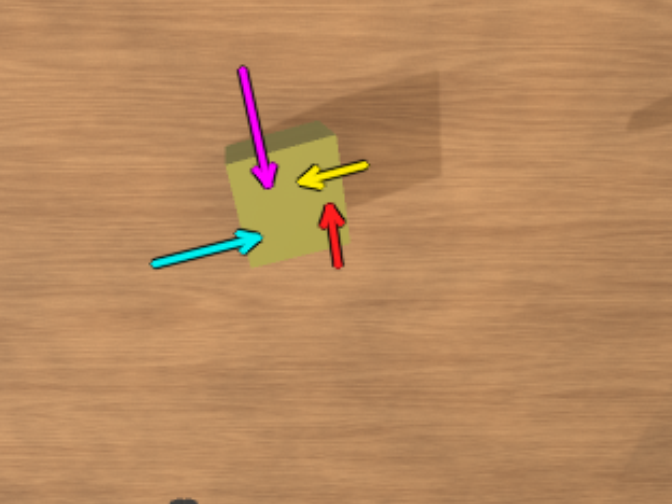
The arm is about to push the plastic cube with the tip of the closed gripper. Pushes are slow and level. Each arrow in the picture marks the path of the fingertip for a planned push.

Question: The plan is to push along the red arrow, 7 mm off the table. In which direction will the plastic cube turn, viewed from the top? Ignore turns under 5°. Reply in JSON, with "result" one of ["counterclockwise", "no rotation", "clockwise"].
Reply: {"result": "counterclockwise"}

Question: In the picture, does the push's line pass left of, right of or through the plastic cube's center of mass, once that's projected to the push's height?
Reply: Right of it

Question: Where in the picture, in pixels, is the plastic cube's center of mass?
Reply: (285, 193)

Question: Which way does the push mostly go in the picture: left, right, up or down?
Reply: up
